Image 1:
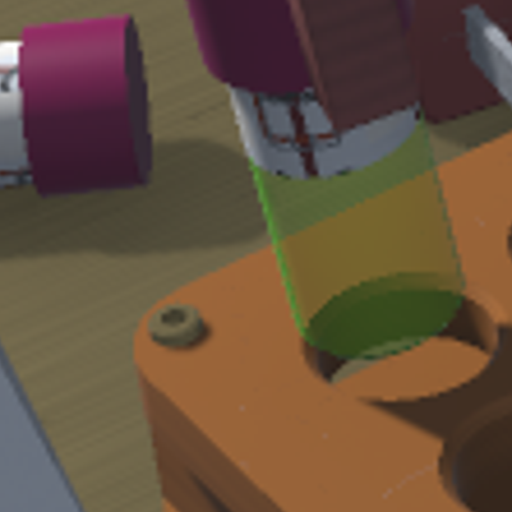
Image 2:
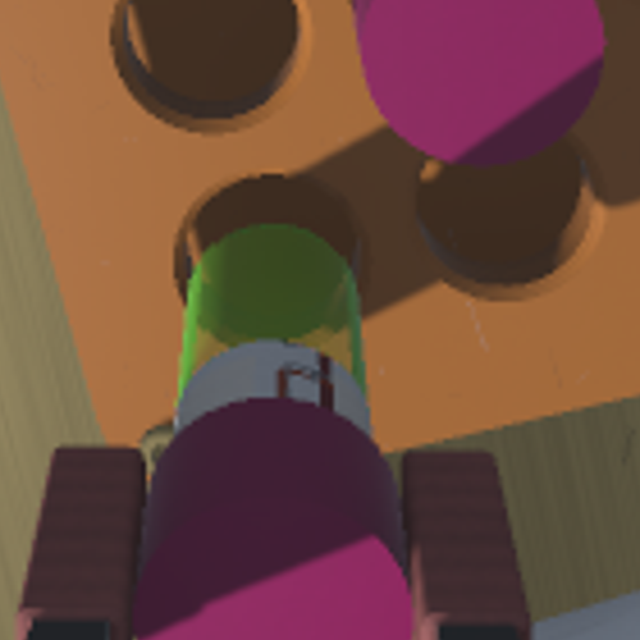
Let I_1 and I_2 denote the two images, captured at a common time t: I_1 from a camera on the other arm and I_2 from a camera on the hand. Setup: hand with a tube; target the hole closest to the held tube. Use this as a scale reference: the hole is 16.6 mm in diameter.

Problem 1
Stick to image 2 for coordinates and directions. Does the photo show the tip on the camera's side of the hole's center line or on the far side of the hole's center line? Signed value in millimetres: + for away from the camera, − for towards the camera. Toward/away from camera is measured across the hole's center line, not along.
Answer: 1.8

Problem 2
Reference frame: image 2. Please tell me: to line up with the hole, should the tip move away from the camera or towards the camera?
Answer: Towards

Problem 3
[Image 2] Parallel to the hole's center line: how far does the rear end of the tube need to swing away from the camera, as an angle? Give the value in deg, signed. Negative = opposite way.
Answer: -5

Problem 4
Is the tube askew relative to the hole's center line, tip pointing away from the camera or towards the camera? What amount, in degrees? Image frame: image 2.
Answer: Towards, 5°

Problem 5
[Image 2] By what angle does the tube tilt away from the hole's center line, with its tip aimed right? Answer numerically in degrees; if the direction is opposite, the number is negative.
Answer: 0
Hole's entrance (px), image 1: (404, 334)
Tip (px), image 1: (381, 307)
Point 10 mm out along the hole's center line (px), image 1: (391, 243)
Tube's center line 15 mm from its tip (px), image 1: (346, 173)
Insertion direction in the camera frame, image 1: [0.12, 0.89, 0.43]
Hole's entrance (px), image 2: (272, 262)
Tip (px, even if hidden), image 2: (272, 296)
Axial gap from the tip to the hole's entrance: 3.6 mm
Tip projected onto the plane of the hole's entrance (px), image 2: (272, 280)
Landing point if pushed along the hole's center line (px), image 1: (386, 340)
